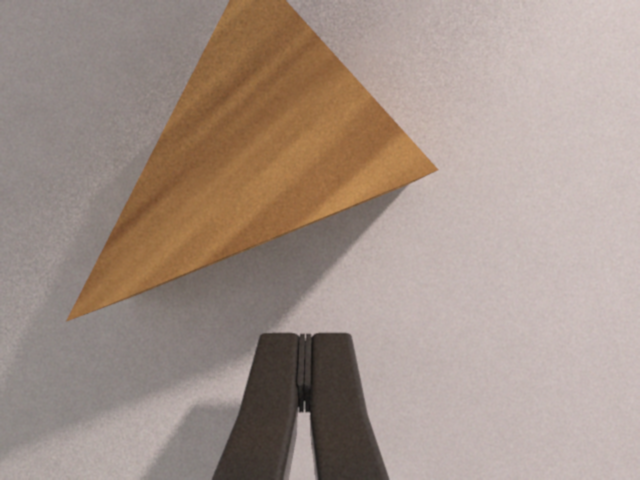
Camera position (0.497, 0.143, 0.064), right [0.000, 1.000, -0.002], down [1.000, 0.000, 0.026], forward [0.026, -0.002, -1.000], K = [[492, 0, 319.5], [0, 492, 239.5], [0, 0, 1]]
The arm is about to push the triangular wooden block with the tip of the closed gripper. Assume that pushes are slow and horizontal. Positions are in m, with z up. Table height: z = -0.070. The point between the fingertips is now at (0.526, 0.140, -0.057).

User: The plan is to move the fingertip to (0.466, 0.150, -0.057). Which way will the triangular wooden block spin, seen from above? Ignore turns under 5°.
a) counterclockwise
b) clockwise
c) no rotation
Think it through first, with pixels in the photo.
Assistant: The push goes from (305, 347) to (349, 100).
In the photo, it goes mostly up.
The center of mass is at (261, 162).
The push's line passes right of the center of mass.
Pushing up, right of the center of mass, turns it counterclockwise.
Answer: a
